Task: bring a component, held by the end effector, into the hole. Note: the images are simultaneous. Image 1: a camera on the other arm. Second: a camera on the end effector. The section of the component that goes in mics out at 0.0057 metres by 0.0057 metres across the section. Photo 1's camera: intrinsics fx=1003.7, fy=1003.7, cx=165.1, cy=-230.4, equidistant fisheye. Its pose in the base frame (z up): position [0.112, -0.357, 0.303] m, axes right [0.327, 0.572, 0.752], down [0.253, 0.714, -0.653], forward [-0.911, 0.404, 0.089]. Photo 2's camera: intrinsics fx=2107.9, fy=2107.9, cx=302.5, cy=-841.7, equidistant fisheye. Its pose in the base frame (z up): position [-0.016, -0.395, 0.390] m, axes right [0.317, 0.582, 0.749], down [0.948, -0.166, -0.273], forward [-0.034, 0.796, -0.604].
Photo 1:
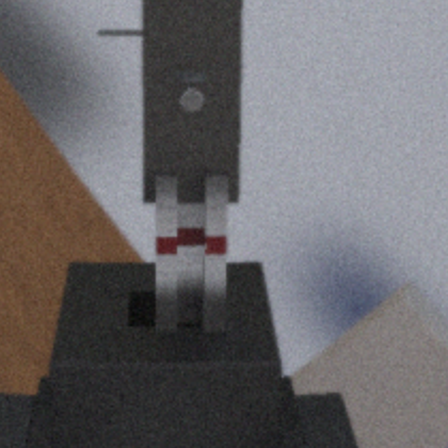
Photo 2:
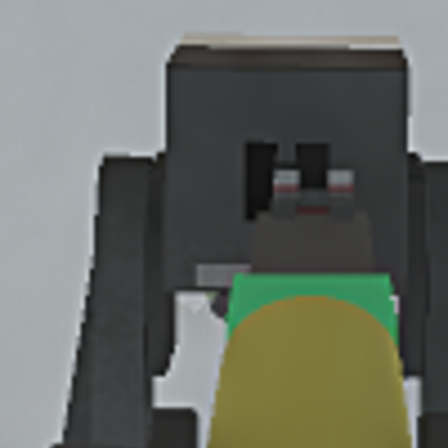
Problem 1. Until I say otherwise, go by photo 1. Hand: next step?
Move the component 2.1 mm left and 1.6 mm away from the camera. Then guide it straight in.
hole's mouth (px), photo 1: [165, 308]
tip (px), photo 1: [189, 316]
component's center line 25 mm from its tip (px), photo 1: [191, 44]
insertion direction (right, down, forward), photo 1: [0.00, 1.00, 0.00]
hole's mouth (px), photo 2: [286, 182]
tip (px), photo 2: [312, 204]
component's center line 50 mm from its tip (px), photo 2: [310, 372]
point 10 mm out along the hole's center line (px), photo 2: [284, 207]
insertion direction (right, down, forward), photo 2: [0.01, 0.30, 0.95]
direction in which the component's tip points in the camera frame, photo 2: [0.01, 0.30, 0.95]
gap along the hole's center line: 0.1 mm
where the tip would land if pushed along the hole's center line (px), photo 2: [312, 204]
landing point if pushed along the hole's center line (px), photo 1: [189, 317]
